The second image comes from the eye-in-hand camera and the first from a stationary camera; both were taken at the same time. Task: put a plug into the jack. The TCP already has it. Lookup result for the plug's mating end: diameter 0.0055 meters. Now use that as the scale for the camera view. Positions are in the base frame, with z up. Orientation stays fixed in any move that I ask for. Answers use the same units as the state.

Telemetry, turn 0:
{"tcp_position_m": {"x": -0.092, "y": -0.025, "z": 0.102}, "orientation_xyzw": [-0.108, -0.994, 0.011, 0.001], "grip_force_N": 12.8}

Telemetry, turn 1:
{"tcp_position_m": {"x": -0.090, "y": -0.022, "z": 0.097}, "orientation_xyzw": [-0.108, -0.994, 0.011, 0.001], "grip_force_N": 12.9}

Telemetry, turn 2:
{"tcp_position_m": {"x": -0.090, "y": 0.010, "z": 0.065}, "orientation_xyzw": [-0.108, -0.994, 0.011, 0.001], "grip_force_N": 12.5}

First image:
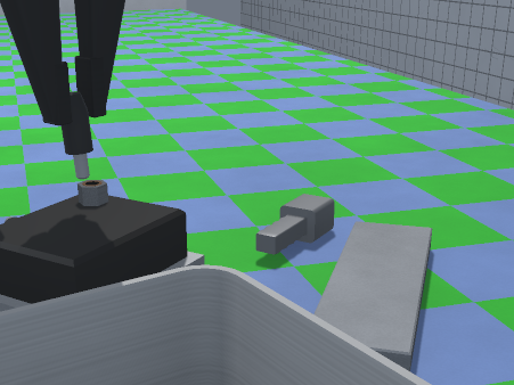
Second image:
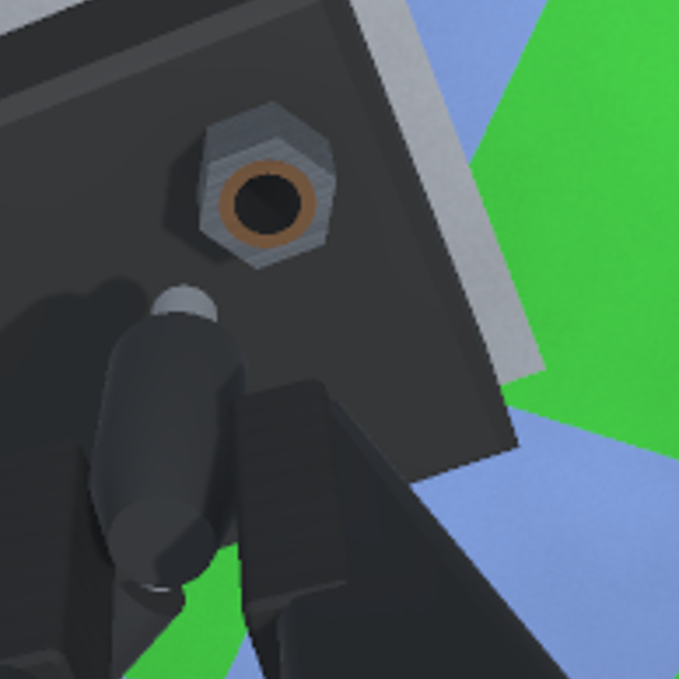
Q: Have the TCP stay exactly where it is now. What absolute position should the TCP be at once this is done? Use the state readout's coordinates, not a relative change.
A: {"x": -0.090, "y": 0.010, "z": 0.065}

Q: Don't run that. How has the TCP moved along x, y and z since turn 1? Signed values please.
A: {"x": 0.000, "y": 0.032, "z": -0.032}
